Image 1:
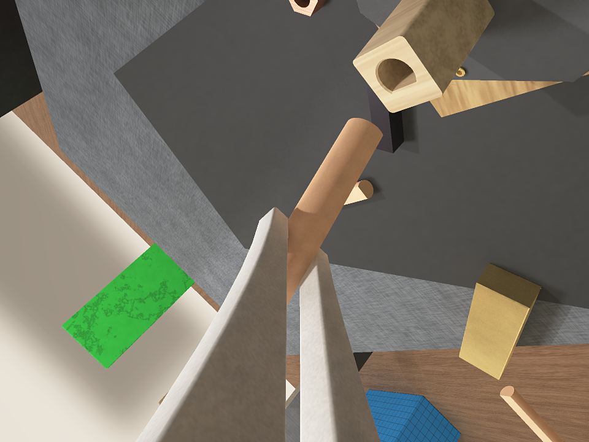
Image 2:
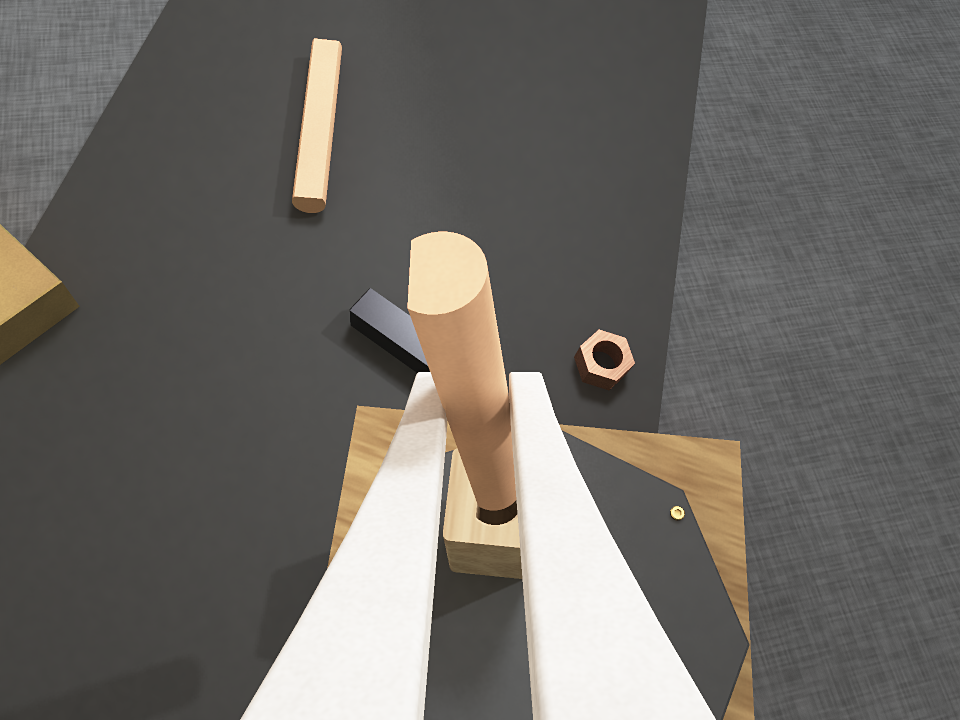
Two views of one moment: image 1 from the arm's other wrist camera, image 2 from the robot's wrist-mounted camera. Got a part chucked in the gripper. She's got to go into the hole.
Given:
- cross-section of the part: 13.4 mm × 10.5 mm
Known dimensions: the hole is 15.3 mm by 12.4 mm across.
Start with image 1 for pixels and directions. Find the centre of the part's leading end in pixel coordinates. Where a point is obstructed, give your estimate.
(364, 132)

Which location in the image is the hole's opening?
(395, 77)

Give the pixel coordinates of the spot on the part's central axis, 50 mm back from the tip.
(289, 260)

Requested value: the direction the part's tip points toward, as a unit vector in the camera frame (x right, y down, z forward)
[0.49, -0.82, 0.31]

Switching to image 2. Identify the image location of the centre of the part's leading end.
(494, 482)

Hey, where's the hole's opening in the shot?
(495, 496)

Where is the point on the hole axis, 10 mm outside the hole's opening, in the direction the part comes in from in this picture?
(495, 486)

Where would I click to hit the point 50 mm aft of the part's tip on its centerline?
(469, 390)

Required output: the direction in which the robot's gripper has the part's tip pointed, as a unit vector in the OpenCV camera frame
[0.10, 0.47, 0.88]

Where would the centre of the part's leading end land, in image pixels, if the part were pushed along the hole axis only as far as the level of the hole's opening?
(492, 514)

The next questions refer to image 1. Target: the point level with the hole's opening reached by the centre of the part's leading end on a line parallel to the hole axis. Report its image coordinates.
(406, 74)

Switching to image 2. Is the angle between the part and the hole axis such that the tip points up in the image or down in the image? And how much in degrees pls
down, 3 degrees

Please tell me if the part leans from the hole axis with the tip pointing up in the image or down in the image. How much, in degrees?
down, 3 degrees

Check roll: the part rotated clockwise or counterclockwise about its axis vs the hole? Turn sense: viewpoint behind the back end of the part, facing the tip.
counterclockwise

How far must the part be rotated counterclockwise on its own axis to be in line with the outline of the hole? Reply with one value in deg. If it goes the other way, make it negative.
-6

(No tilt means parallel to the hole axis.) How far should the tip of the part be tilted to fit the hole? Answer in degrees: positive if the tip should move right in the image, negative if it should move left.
-6°

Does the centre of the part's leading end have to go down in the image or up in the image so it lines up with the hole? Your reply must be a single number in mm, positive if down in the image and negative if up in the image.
-4.8

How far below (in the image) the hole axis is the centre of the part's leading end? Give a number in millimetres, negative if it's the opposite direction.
4.8

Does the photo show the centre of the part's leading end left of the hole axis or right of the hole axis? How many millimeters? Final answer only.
left, 0.8 mm

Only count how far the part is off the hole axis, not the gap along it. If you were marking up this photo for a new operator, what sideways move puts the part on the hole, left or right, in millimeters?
Right, 0.8 mm

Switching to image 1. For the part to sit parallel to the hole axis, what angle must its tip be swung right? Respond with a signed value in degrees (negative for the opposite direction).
5
